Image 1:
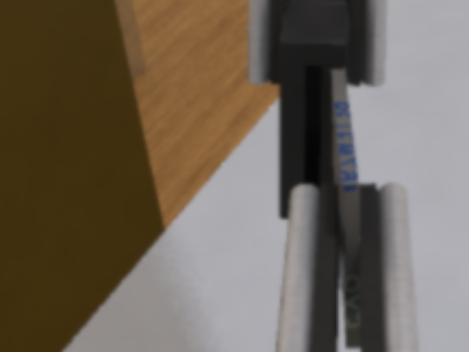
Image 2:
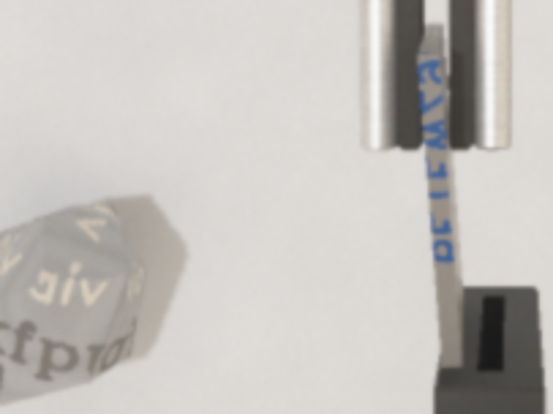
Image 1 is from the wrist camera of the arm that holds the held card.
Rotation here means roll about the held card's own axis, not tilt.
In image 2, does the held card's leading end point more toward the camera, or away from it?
away

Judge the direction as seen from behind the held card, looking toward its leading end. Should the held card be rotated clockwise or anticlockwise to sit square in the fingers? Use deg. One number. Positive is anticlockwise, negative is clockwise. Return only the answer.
0
